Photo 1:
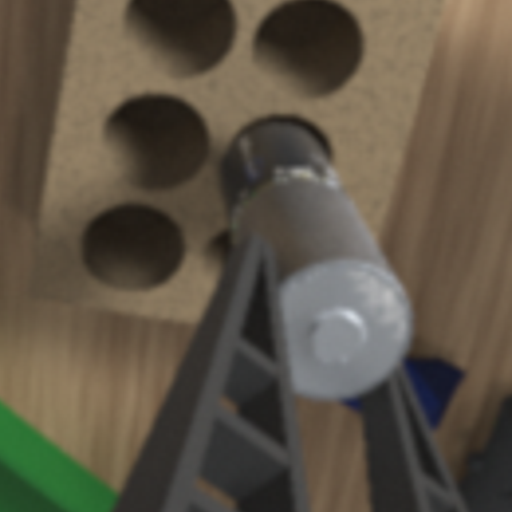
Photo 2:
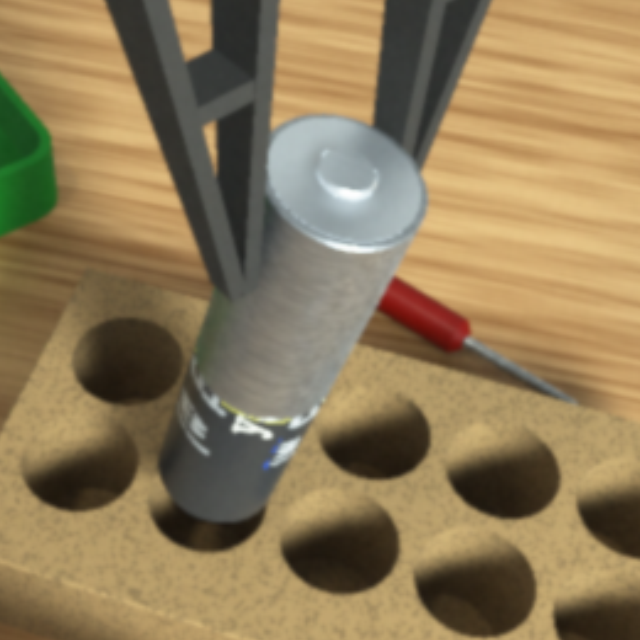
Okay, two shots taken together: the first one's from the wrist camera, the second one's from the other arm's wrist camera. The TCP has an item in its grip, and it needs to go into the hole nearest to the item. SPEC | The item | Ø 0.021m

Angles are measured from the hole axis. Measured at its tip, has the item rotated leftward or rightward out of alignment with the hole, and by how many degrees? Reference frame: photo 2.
Leftward, 11°

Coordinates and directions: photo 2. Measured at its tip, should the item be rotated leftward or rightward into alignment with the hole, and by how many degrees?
Rightward, 11°

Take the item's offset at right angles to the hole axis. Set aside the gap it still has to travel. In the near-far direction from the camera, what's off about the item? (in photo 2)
It's too far from the camera.

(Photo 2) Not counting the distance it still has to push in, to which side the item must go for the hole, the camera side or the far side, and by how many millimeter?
To the camera side, 1.8 mm.

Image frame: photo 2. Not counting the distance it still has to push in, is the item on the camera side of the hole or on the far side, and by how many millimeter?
On the far side, 1.8 mm.

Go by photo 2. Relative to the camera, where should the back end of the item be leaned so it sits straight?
Away from the camera

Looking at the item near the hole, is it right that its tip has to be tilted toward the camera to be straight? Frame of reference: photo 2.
Yes

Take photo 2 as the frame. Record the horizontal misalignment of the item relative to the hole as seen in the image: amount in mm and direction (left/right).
1.3 mm right
